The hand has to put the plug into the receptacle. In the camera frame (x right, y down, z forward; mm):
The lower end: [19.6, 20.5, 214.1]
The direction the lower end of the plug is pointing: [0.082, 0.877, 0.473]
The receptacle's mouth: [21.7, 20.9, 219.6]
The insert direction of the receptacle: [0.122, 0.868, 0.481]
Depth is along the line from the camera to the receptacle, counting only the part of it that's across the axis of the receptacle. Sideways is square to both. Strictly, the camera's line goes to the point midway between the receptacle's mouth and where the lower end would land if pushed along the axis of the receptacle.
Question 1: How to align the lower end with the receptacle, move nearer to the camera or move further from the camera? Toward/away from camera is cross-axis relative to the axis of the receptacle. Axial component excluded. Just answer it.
further
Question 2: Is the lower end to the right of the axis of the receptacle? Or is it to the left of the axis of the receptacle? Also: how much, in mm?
1.7 mm left
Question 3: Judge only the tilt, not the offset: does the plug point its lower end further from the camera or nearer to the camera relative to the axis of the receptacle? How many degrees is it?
1° nearer
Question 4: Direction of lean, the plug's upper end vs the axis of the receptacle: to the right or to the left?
right
